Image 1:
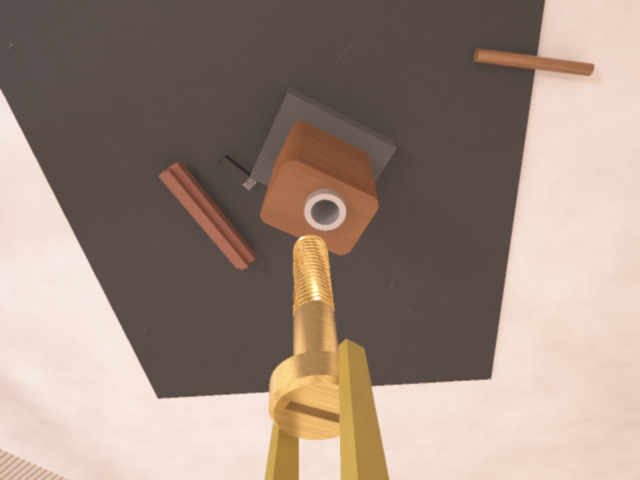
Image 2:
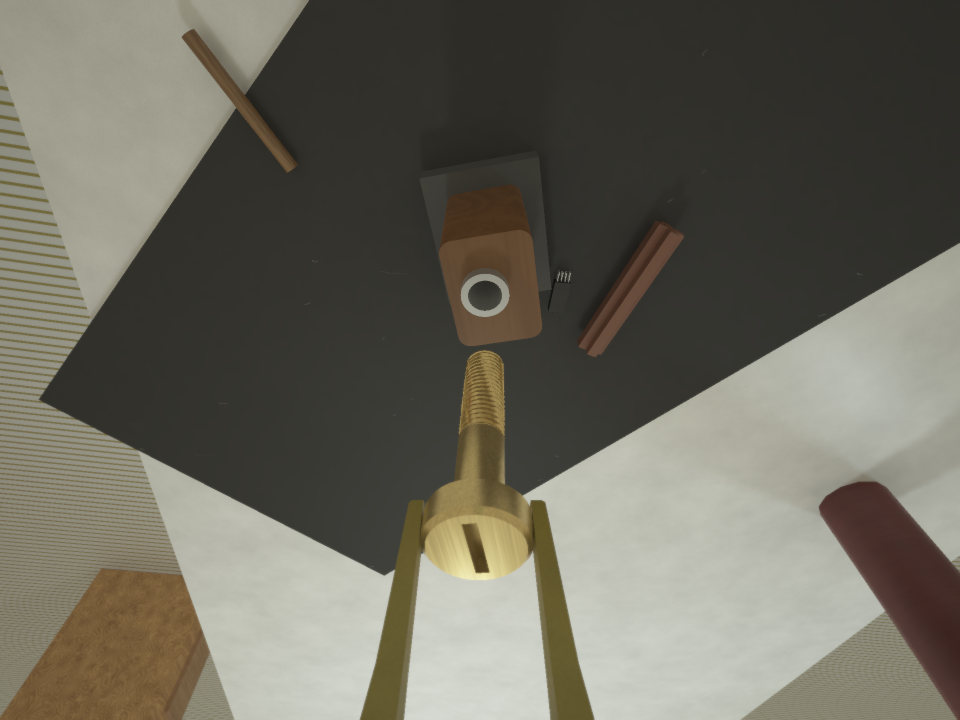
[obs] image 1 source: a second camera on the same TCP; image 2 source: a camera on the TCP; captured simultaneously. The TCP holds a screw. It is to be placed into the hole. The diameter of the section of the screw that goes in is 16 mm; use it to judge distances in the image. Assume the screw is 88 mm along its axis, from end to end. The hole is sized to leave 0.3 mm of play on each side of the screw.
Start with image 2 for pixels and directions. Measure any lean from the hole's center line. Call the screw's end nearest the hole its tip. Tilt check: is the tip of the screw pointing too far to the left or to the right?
right
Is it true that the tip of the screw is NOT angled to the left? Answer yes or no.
yes
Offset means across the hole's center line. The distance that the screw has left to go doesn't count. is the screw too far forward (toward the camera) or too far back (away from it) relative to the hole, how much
too far back, 8 mm
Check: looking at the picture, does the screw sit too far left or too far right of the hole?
Too far left
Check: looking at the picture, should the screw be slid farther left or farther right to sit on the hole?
Farther right
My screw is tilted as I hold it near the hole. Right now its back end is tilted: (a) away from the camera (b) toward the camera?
b
